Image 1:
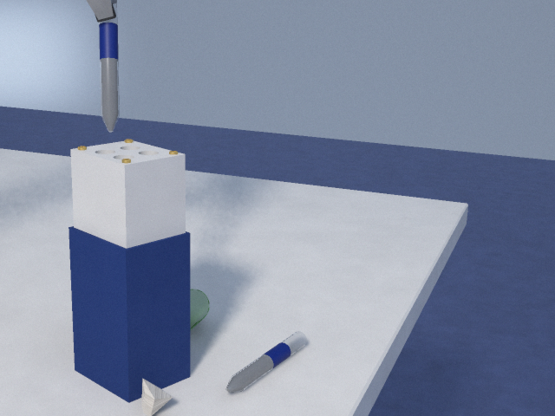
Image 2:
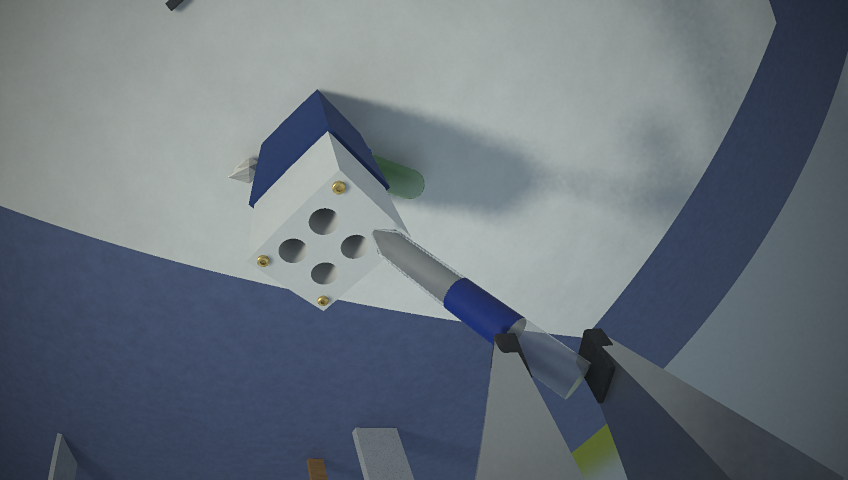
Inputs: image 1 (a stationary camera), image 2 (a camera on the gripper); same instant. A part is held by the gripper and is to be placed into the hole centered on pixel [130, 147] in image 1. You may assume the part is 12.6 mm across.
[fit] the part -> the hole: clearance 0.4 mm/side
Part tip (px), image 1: [110, 131]
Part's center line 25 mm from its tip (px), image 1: [109, 95]
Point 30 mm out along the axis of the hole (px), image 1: [129, 104]
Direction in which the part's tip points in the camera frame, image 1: [0.04, 0.99, -0.10]
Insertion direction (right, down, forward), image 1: [-0.03, 0.96, 0.28]
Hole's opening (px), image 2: [354, 247]
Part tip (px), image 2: [373, 232]
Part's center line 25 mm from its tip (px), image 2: [411, 259]
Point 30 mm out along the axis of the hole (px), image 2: [367, 289]
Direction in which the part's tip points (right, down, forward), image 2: [-0.65, -0.43, 0.63]
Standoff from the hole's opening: 9.8 mm
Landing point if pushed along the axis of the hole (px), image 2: [369, 220]
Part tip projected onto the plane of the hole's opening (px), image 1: [111, 145]
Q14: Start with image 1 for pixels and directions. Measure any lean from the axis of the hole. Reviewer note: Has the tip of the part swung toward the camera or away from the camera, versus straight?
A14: The tip has swung 22° toward the camera.
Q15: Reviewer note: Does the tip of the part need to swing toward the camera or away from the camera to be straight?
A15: The tip needs to swing 22° away from the camera.
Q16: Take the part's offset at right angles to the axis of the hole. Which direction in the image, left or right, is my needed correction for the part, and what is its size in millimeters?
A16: Right, 12.8 mm
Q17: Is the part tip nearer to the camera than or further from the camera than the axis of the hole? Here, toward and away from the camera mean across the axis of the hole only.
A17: Further
